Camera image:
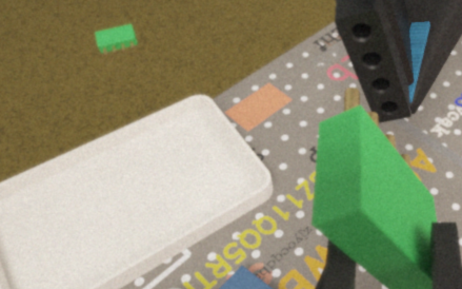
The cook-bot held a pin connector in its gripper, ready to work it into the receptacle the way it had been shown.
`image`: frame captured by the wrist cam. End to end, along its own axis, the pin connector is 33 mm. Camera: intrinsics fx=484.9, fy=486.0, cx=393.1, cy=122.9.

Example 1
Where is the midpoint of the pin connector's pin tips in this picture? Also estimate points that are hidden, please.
(379, 127)
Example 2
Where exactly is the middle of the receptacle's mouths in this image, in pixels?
(376, 73)
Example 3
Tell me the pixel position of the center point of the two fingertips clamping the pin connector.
(393, 225)
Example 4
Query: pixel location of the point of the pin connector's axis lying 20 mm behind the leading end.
(383, 200)
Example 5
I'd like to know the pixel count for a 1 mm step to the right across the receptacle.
4.4
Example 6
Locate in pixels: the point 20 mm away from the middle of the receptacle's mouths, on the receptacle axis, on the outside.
(377, 142)
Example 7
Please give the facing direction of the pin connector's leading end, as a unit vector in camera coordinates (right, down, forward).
[-0.06, -0.70, 0.71]
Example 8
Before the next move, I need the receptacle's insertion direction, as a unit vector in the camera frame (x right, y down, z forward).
[-0.04, -0.75, 0.66]
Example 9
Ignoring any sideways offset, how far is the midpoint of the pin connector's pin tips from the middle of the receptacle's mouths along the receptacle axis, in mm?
9.9 mm
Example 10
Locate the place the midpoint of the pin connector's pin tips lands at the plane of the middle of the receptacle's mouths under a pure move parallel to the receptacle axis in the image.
(379, 96)
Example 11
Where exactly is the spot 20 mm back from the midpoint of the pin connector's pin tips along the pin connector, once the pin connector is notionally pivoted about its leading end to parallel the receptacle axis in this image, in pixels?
(381, 205)
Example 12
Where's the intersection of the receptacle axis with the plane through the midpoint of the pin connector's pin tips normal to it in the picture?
(377, 105)
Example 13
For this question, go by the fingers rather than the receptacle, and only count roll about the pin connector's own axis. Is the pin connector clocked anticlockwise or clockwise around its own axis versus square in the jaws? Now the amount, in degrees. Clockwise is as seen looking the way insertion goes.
28° anticlockwise
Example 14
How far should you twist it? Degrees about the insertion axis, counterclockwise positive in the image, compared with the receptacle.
-14
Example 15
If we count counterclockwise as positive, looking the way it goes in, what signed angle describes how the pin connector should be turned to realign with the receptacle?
-14°
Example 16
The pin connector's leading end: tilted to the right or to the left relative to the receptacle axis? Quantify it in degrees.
1° left
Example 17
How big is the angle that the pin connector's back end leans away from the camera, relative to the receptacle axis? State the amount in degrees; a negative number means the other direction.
-4
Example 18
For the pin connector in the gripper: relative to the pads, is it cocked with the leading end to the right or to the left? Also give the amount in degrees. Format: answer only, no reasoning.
3° left
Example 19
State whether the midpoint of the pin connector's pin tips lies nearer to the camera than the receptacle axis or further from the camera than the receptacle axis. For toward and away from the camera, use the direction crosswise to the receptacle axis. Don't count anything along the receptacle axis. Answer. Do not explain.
further
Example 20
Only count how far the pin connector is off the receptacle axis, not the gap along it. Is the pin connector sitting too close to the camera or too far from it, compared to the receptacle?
Too far
